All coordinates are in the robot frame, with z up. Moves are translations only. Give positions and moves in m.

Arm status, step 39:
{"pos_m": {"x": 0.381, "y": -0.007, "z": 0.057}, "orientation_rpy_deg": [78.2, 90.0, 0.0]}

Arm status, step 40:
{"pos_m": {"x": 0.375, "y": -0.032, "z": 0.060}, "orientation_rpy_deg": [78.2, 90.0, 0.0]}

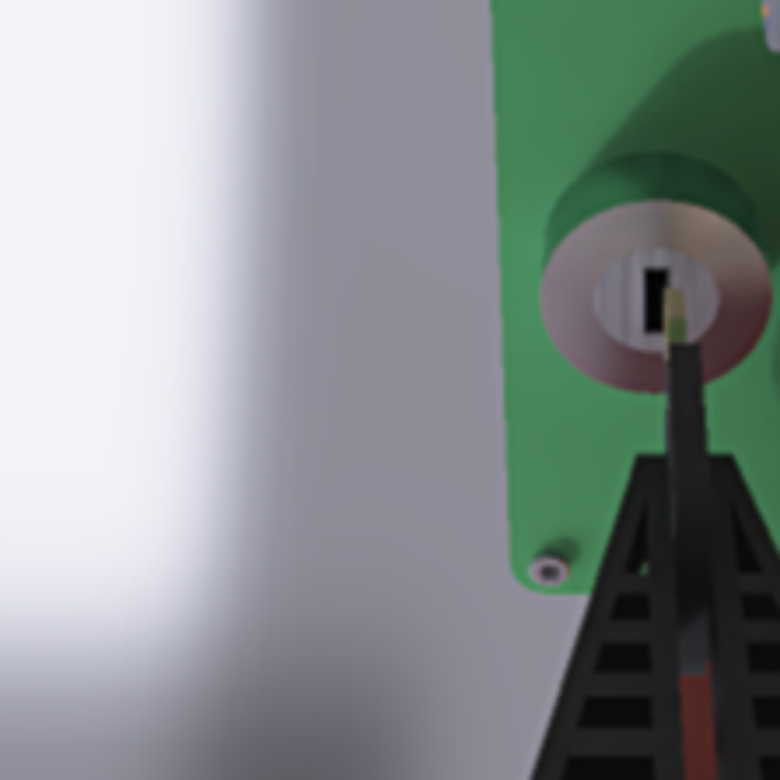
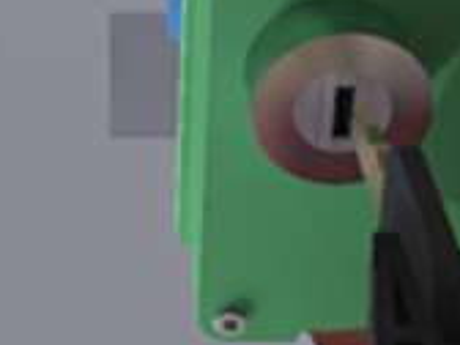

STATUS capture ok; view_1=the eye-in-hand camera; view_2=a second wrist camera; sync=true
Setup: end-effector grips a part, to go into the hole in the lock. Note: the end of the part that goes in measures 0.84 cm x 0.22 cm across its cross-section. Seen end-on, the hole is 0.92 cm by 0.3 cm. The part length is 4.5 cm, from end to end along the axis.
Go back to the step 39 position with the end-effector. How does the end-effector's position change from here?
{"x": 0.006, "y": 0.025, "z": -0.003}
